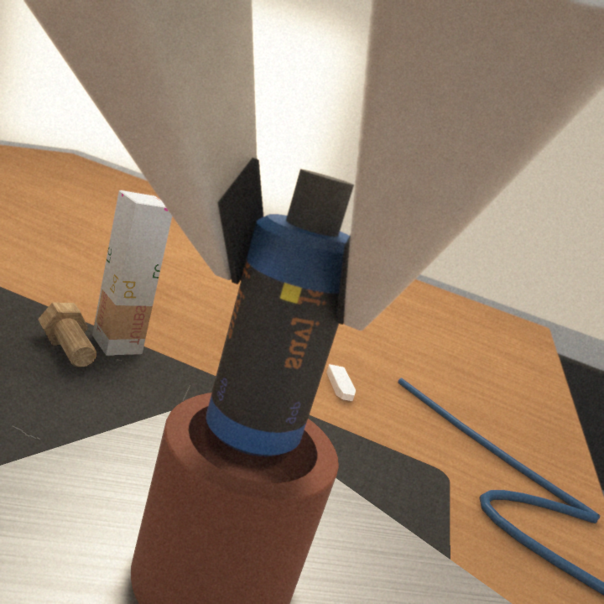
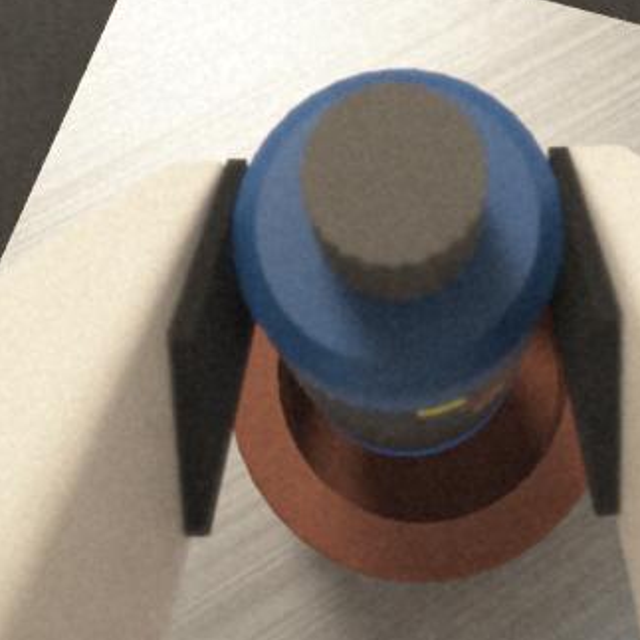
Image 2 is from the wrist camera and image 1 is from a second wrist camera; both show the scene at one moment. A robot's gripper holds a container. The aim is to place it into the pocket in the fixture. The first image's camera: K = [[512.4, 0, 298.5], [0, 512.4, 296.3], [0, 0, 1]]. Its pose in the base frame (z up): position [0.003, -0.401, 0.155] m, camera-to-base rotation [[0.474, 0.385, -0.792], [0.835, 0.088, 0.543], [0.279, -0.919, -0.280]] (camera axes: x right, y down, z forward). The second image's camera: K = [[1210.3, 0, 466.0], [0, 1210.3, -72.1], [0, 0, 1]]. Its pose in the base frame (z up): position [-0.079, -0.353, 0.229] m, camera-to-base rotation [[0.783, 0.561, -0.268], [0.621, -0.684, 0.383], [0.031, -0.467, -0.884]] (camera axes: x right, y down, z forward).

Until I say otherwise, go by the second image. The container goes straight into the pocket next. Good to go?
Yes. It's lined up and straight, so push it straight in.
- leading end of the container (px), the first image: (252, 430)
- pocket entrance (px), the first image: (254, 438)
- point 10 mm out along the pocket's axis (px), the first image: (264, 404)
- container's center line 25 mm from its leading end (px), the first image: (277, 344)
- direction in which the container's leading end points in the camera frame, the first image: [-0.27, 0.92, 0.28]
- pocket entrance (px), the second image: (424, 360)
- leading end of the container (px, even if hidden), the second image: (409, 338)
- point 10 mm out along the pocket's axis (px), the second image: (424, 346)
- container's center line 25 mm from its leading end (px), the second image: (405, 295)
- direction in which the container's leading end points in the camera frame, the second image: [-0.03, 0.47, 0.88]
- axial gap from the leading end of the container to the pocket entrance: 0.2 mm
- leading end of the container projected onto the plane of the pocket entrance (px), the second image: (409, 338)
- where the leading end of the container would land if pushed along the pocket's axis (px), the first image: (252, 431)
